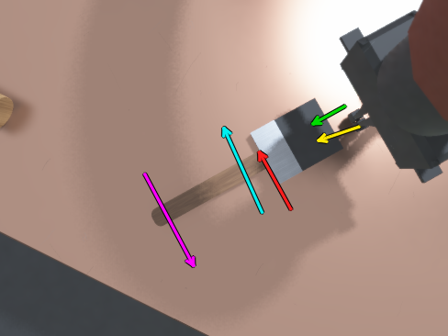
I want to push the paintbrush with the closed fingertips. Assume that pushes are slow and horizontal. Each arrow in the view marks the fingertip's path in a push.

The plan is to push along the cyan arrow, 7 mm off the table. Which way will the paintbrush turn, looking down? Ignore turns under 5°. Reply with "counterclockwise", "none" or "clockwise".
clockwise
